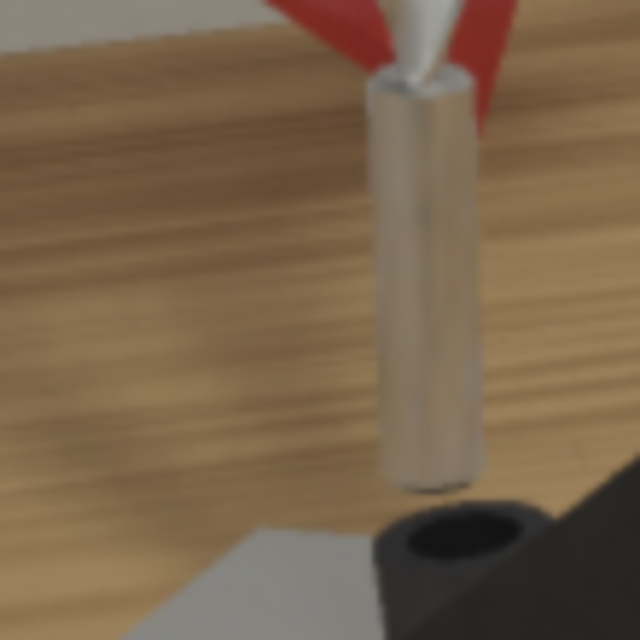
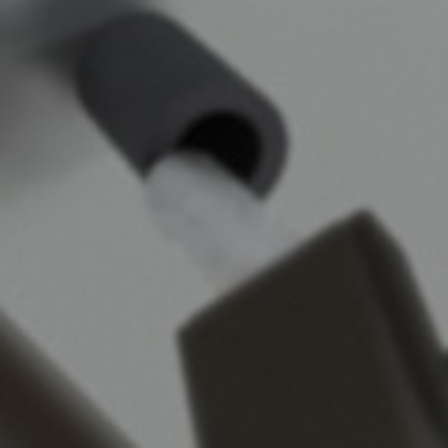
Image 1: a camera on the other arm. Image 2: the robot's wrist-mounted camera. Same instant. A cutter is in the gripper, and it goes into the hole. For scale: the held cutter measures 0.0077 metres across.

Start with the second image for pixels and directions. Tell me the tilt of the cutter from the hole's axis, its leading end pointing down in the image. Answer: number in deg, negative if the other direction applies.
+5.4

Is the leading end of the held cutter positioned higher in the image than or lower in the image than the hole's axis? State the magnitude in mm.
lower, 2.3 mm

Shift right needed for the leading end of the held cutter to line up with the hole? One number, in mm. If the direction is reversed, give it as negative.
+4.2

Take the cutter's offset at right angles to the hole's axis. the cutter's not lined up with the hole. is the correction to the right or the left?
to the right
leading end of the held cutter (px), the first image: (433, 480)
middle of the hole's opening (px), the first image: (464, 536)
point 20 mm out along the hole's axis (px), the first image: (429, 284)
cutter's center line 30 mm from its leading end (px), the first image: (421, 92)
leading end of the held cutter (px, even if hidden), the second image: (182, 192)
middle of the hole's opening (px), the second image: (217, 154)
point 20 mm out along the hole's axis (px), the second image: (299, 235)
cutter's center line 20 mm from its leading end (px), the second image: (250, 258)
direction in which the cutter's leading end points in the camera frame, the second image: [-0.12, -0.26, 0.96]
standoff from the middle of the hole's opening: 3.0 mm
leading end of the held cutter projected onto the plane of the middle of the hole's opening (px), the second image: (172, 180)
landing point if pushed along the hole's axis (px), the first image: (438, 516)
